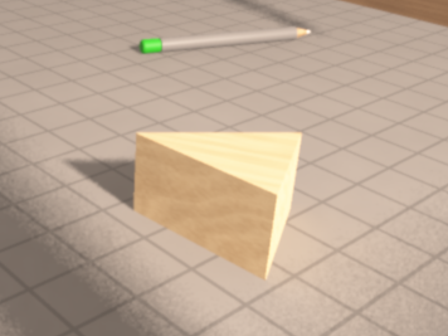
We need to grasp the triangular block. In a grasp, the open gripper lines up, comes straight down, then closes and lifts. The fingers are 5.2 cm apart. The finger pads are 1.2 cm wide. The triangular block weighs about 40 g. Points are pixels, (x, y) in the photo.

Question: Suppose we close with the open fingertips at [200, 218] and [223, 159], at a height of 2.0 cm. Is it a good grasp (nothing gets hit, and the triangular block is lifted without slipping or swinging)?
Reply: Yes
